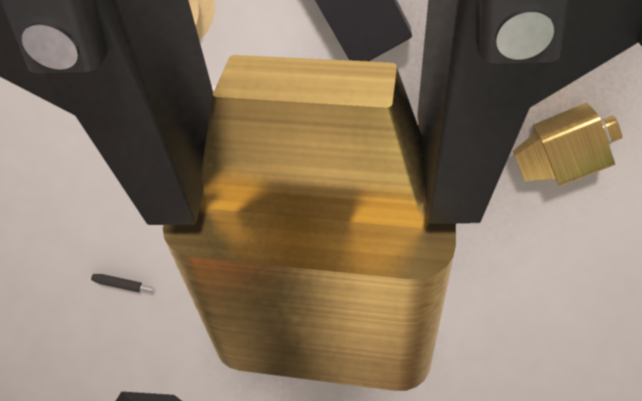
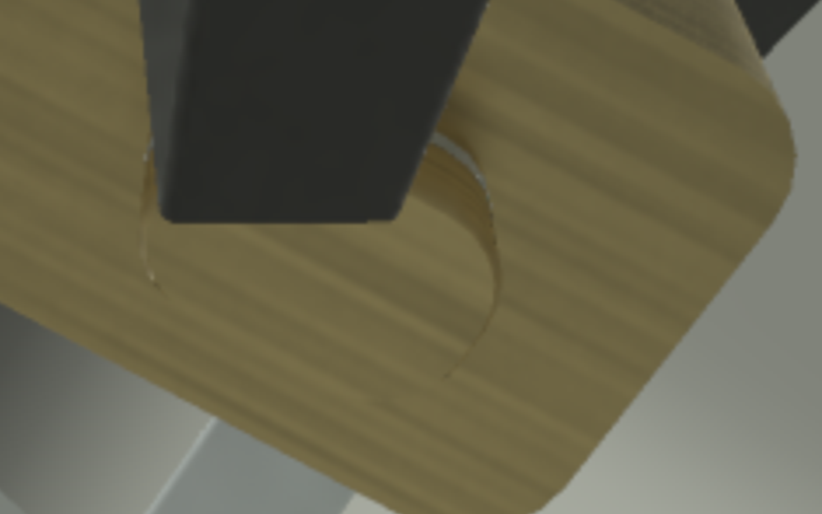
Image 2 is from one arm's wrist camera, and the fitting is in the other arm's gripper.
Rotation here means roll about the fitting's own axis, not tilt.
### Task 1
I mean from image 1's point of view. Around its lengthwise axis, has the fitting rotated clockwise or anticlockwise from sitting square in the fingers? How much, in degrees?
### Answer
clockwise, 7 degrees
